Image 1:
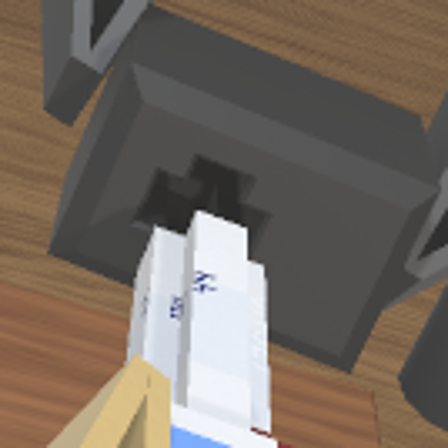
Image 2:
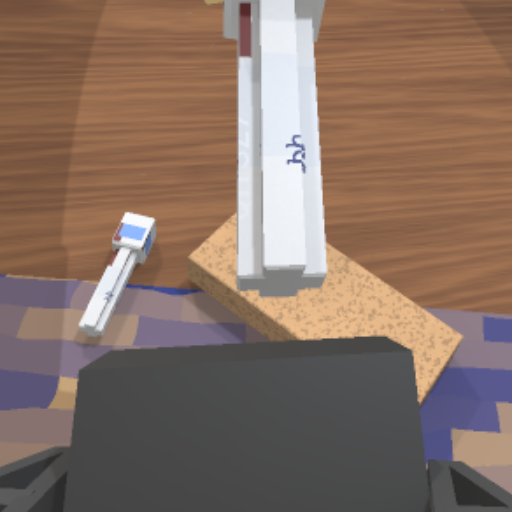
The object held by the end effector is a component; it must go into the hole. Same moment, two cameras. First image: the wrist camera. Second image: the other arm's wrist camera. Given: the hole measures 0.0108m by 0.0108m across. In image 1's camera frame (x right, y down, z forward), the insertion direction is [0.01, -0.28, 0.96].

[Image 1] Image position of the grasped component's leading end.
[200, 267]
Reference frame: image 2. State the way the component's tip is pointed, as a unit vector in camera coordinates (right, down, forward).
[0.10, 0.85, -0.52]
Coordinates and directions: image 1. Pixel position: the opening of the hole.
[201, 219]
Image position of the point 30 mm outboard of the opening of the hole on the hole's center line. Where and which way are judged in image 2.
[280, 129]
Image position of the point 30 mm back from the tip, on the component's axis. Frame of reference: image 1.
[194, 430]
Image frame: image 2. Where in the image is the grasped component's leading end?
[281, 283]
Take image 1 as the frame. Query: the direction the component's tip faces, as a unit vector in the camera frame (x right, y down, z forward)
[0.01, -0.28, 0.96]
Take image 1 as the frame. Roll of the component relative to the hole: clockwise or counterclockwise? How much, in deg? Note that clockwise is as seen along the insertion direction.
counterclockwise, 2 deg
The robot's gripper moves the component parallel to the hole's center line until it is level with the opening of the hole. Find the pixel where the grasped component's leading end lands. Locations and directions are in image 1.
[202, 228]
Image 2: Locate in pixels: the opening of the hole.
[287, 361]
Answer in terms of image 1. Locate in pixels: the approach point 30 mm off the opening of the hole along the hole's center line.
[195, 363]
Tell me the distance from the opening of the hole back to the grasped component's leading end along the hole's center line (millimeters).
9 mm
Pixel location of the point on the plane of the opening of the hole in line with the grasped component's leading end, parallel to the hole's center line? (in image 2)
[283, 363]
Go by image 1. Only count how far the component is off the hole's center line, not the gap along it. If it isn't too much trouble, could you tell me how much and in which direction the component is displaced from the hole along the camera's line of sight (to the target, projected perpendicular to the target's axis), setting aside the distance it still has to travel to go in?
1 mm away from the camera
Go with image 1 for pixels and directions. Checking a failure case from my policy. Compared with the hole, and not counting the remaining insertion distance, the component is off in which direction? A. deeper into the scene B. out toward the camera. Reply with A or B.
A
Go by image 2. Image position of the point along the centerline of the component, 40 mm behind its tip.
[274, 18]
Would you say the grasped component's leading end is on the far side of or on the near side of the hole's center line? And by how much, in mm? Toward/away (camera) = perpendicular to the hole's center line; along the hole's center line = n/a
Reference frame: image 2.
far side, 1 mm
